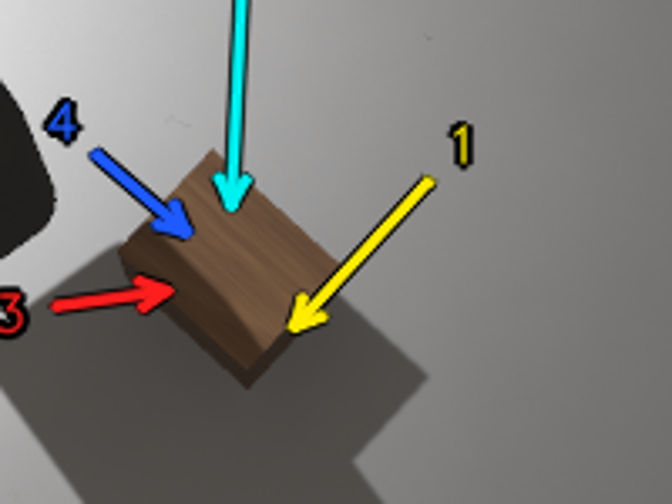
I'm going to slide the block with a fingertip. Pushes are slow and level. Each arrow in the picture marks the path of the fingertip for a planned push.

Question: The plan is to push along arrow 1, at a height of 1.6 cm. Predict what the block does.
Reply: It slides, and turns clockwise by about 30° (seen from above).
